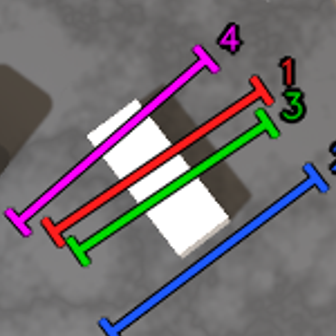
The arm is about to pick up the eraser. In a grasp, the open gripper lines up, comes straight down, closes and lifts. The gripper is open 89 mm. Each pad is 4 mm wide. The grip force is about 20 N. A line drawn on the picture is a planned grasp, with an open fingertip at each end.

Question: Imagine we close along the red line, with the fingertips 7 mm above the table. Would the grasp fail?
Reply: No
